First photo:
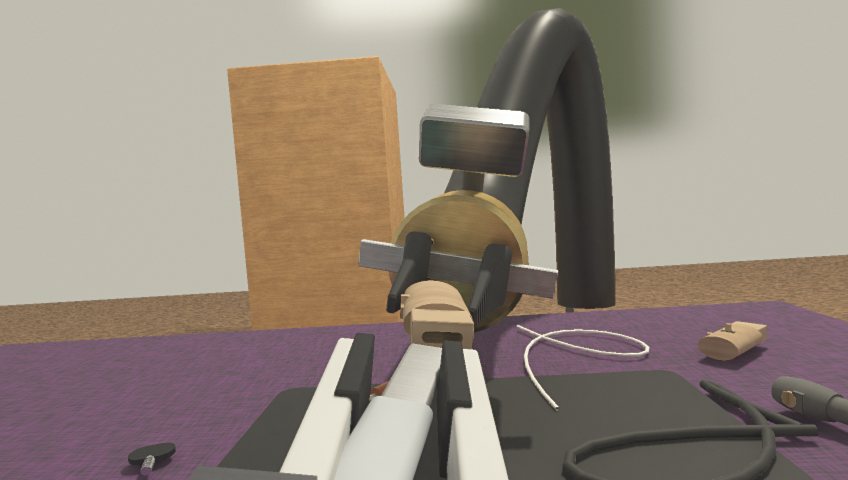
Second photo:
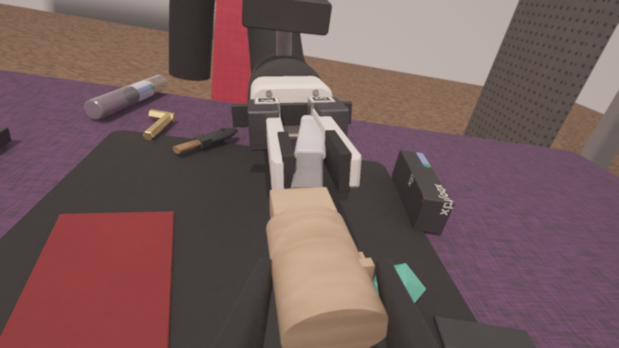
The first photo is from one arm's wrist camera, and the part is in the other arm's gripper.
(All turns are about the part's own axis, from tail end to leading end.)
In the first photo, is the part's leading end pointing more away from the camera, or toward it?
toward
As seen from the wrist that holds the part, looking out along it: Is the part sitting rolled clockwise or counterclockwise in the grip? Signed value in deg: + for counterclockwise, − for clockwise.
-4
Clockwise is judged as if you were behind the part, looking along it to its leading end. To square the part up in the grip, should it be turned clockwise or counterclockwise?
counterclockwise
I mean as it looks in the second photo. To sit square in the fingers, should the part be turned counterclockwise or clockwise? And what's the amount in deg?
4° counterclockwise
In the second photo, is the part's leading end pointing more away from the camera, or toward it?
away
